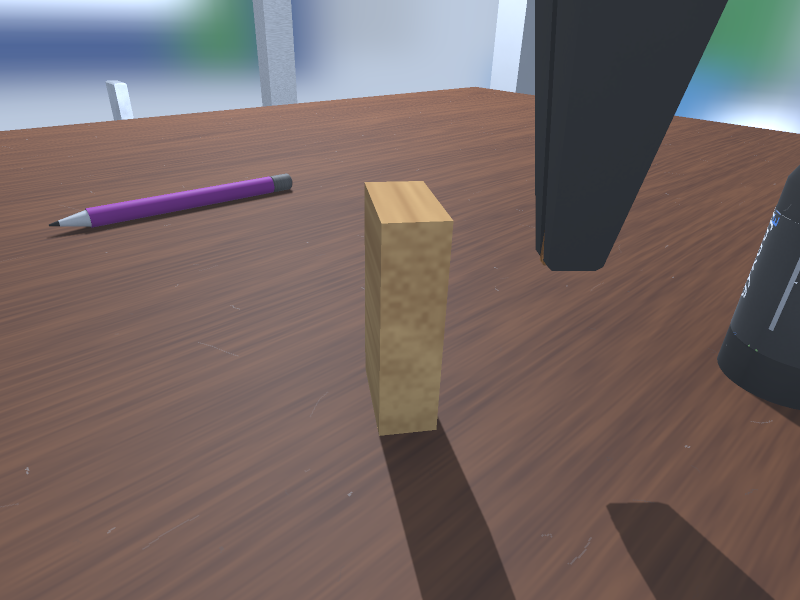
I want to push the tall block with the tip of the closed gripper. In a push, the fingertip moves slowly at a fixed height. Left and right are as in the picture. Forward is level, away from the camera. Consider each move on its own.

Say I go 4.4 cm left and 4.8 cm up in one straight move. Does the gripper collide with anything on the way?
No

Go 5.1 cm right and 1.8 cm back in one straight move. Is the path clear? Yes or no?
Yes
